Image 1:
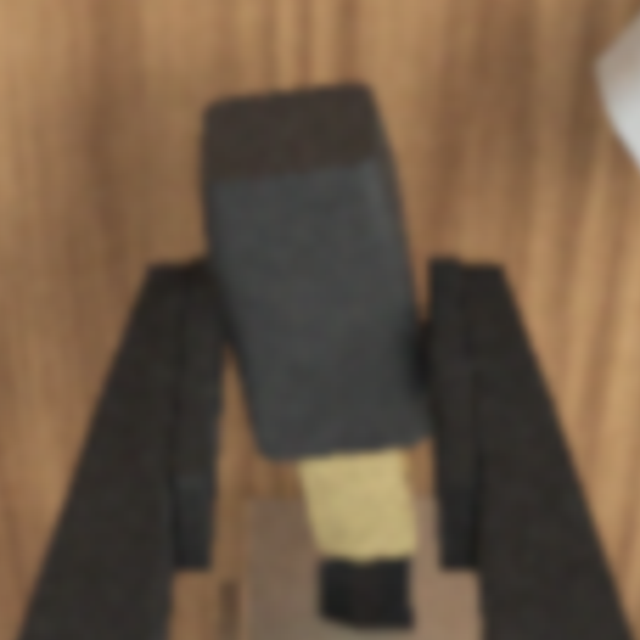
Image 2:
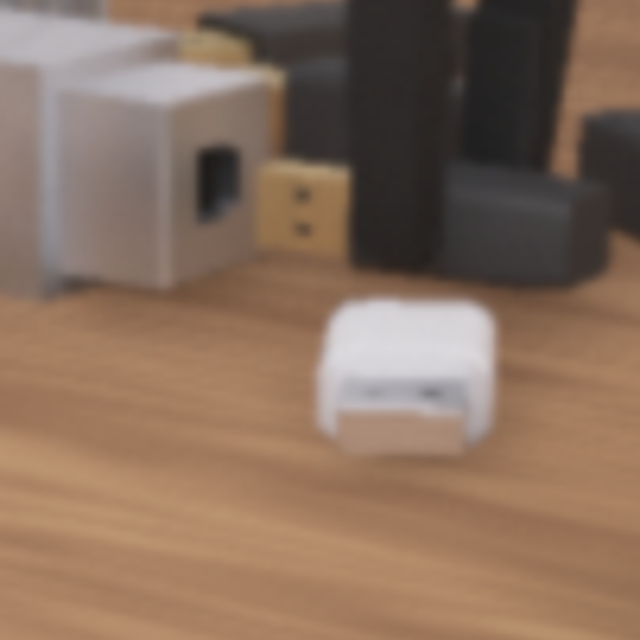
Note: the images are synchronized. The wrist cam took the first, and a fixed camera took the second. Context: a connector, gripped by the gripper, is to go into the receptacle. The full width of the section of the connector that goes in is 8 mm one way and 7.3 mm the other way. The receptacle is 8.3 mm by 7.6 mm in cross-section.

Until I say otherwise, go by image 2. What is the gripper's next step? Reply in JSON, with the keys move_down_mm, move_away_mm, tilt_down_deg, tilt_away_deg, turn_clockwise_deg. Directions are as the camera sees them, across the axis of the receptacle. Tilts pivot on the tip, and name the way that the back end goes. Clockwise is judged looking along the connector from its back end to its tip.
{"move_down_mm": -1.1, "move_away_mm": -0.2, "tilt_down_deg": 2, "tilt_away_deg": -9, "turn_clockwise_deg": 0}
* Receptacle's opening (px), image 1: [364, 588]
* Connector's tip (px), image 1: [367, 519]
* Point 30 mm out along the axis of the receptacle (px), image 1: [371, 302]
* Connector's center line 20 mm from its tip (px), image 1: [327, 327]
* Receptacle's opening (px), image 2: [218, 182]
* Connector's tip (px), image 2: [269, 200]
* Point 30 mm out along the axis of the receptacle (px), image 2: [452, 217]
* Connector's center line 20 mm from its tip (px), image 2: [440, 220]
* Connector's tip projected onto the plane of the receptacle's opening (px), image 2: [218, 192]
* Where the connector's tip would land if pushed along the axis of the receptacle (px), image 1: [365, 577]
